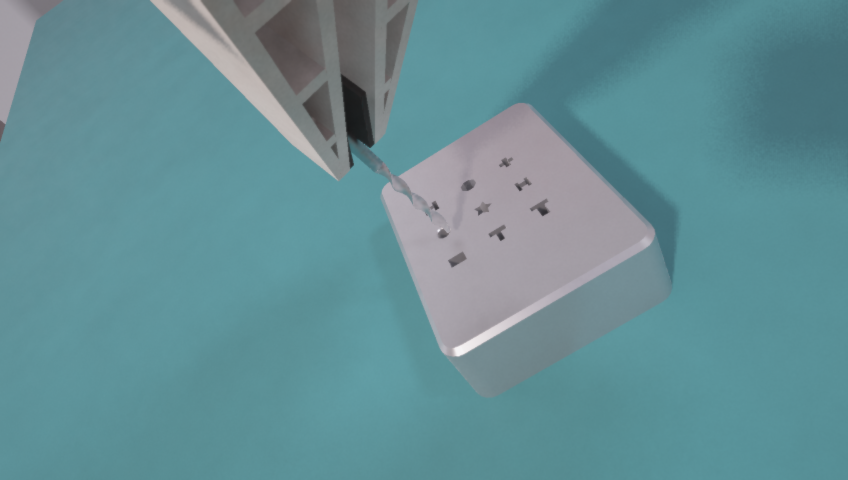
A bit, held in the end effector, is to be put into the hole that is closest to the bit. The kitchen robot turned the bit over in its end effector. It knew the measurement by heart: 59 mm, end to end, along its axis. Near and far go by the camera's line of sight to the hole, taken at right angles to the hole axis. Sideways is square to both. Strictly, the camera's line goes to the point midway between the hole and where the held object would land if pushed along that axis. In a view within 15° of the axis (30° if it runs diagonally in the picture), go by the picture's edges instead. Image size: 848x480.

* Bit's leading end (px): [447, 228]
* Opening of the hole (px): [443, 232]
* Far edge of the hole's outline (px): [440, 228]
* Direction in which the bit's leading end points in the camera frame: [0.58, 0.49, 0.65]

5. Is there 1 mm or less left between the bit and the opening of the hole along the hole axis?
No
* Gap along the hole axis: 3.7 mm
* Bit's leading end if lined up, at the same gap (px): [438, 224]
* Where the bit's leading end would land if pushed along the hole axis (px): [452, 236]
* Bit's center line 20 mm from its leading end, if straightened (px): [416, 182]

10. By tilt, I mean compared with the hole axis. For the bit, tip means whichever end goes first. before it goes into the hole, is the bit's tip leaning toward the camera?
no

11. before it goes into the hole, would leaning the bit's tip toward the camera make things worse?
no

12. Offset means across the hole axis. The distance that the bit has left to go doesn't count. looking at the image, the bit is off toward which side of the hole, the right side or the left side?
the right side

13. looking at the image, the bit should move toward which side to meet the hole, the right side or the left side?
the left side

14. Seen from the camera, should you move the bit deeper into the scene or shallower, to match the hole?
Deeper

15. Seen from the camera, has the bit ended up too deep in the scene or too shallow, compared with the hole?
Too shallow
